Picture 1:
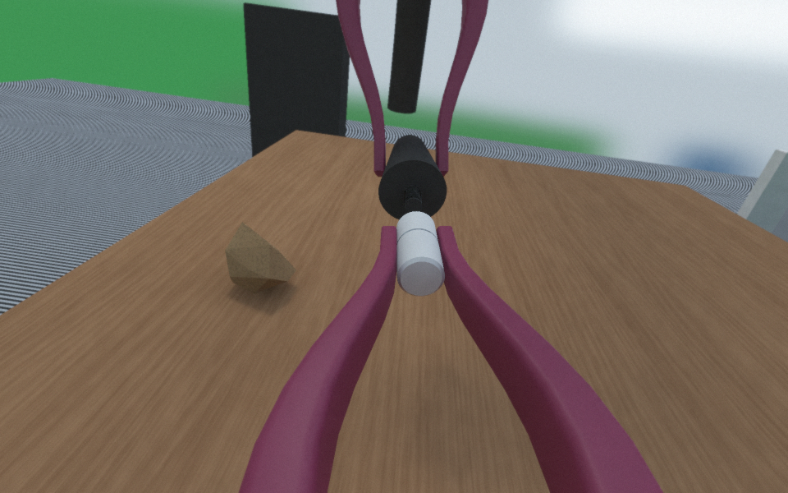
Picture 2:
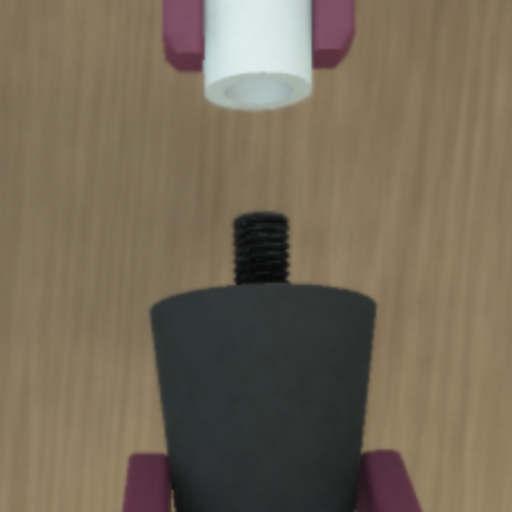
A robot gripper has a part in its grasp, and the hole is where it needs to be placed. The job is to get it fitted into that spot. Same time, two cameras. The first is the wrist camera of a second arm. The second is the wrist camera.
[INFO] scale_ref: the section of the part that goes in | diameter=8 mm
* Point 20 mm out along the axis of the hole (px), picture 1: (413, 207)
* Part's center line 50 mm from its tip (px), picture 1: (410, 160)
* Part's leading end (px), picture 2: (260, 219)
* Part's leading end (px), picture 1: (413, 206)
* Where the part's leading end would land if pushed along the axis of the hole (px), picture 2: (259, 88)
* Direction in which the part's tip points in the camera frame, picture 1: [0.00, 0.57, -0.82]
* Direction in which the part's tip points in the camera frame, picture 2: [-0.01, -1.00, 0.05]
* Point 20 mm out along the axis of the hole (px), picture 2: (260, 237)
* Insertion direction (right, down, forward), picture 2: [-0.02, -1.00, -0.03]
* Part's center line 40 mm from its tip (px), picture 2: (264, 510)
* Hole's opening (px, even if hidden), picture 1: (415, 229)
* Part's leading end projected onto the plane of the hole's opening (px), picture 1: (415, 225)
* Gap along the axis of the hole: 17.9 mm
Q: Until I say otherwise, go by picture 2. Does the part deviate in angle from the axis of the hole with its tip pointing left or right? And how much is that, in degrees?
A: 0°
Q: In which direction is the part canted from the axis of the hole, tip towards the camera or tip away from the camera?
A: Away
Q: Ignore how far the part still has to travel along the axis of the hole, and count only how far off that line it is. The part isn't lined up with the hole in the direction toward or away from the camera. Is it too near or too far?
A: Too near
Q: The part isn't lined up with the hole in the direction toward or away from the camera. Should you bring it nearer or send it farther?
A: Farther
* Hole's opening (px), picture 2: (258, 91)
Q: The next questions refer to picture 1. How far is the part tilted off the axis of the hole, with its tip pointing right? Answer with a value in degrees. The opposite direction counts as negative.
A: -1
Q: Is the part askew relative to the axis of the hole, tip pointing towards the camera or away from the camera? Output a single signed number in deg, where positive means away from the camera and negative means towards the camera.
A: 5
